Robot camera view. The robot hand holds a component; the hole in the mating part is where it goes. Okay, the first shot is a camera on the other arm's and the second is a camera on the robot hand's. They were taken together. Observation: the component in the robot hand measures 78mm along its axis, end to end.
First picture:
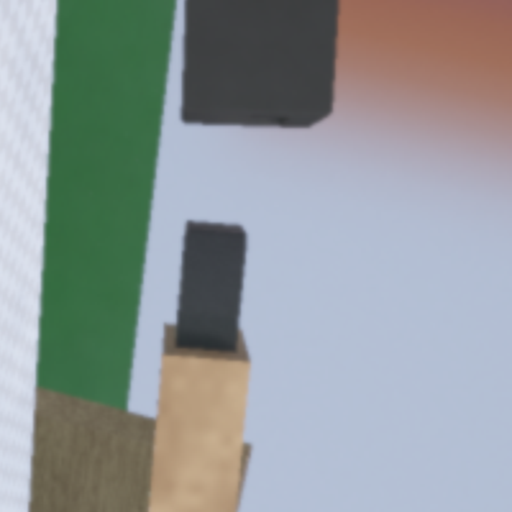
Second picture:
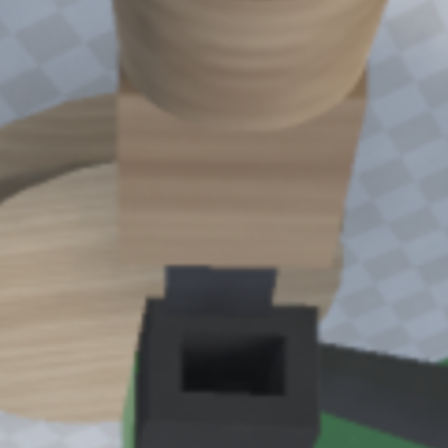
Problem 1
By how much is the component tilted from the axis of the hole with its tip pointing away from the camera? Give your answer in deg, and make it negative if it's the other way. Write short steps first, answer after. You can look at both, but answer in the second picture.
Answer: Tip at (217, 288)
30 mm back along its center line: (237, 92)
If it were straight, that would be at (268, 111)
The difference has a component of 9.6 px away from the camera
At about 11.85 px/mm, that's 9.6 / 11.85 = 0.8 mm
Its tail end leans asin(0.8 / 30) = 2° that way, so its tip points toward the camera
Answer: -2

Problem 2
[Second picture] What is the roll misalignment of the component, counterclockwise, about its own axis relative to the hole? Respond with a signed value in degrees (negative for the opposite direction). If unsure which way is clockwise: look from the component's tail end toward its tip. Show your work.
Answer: Across its tip, its midline runs from (166, 287) to (267, 289)
Matched to the hole, that would run from (166, 287) to (267, 289)
So it's rolled about 0°
Answer: 0

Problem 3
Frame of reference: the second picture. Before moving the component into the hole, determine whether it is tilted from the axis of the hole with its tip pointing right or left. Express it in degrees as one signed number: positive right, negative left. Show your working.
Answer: Tip at (217, 288)
30 mm back along its center line: (237, 92)
If it were straight, that would be at (268, 111)
The difference has a component of 34.8 px left
At about 13.41 px/mm, that's 34.8 / 13.41 = 2.6 mm
Its tail end leans asin(2.6 / 30) = 5° that way, so its tip points right
Answer: 5

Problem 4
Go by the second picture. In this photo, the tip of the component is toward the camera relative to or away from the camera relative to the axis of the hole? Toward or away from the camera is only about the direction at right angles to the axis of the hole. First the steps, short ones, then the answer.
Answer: The second picture: tip at (217, 288), hole at (233, 363)
The first picture: tip at (215, 226), hole at (251, 120)
Let g be the gap along the axis, d the offset away from the second picture's camera, and s the offset to the right in the second picture
s ≈ -3.5 mm
In the second picture it looks 5.9 mm out along the axis: 0.42 g + 0.91 d + 0.02 s = 5.9
In the first picture it looks 10.1 mm out along the axis: 1.0 g - 0.02 d - 0.06 s = 10.1
Solving: g = 9.9 mm, d = 2.0 mm
Answer: away

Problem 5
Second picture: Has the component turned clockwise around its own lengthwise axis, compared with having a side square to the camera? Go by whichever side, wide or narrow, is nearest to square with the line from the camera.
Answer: no
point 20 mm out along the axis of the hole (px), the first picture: (241, 333)
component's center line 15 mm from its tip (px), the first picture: (201, 376)
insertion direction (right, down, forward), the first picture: [0.03, -0.98, -0.20]
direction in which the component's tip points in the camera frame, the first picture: [0.08, -0.96, -0.27]
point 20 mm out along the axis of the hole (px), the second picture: (265, 268)
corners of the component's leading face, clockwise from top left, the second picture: (167, 259), (267, 261), (267, 317), (166, 315)
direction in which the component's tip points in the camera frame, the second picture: [0.00, 0.31, 0.95]
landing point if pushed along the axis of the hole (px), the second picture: (203, 333)
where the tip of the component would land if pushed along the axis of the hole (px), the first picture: (219, 121)

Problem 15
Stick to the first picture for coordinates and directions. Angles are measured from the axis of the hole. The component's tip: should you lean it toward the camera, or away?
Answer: away

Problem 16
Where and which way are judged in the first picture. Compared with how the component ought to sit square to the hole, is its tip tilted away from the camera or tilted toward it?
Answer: Toward it
